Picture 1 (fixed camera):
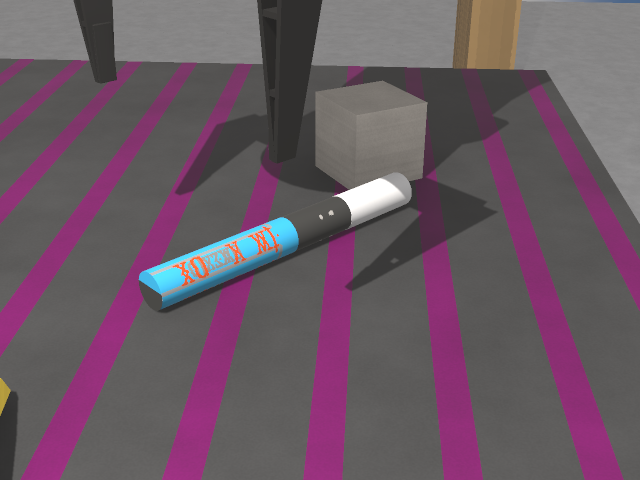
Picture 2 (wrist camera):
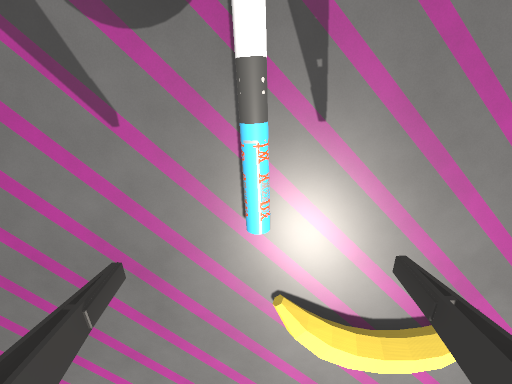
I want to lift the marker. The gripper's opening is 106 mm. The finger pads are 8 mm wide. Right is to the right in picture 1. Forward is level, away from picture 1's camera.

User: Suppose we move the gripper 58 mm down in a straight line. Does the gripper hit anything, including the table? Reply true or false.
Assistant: false
